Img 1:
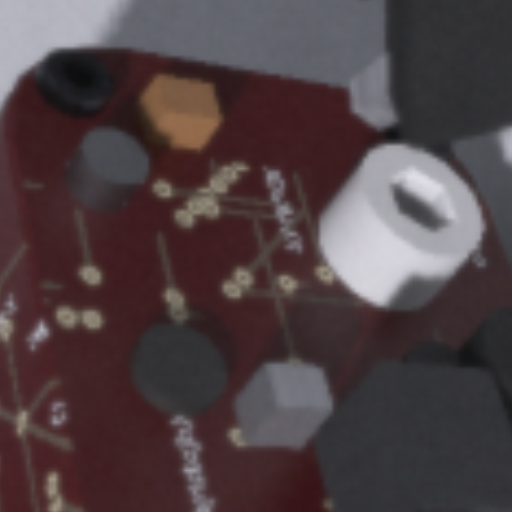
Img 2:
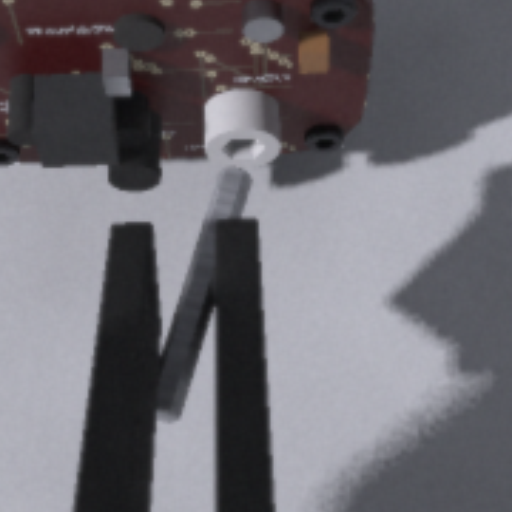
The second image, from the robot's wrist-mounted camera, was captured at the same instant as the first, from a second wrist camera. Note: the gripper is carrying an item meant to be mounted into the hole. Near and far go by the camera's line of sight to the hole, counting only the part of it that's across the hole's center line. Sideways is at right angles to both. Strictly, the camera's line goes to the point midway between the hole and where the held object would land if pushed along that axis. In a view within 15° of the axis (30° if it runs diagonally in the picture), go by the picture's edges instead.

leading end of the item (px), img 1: (373, 101)
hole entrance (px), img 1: (422, 199)
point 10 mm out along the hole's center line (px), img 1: (496, 108)
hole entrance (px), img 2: (243, 149)
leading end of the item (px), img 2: (236, 174)
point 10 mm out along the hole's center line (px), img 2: (245, 216)
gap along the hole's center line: 9.5 mm
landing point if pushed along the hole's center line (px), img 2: (233, 108)
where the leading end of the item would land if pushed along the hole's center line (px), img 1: (303, 192)
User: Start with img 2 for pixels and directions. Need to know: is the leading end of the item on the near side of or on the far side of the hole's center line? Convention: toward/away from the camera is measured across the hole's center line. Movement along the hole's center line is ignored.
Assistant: near side
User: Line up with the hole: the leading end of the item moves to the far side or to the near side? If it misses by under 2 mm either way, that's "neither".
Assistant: far side
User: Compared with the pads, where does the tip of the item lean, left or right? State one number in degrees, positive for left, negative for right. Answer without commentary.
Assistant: -16.9
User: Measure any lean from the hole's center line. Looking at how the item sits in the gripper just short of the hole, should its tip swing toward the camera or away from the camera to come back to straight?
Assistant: Its tip should swing 1.7° toward the camera.
